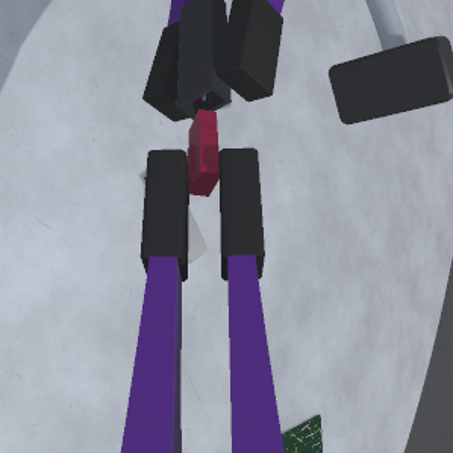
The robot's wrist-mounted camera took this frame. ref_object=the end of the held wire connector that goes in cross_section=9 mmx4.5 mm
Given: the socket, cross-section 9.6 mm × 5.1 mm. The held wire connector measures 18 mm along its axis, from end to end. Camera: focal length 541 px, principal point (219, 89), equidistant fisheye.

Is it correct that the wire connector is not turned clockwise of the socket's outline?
Yes

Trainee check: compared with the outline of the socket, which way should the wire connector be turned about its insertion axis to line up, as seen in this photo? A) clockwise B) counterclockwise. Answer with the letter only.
A

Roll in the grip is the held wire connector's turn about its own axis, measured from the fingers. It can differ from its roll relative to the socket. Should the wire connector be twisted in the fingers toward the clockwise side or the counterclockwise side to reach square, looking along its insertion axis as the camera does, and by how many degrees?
the counterclockwise side, 18 degrees

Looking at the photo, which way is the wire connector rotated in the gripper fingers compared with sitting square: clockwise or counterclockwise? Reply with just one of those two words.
clockwise

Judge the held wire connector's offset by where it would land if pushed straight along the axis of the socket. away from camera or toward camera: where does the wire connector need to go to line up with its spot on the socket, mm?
toward camera, 1 mm

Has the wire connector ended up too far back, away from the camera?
Yes
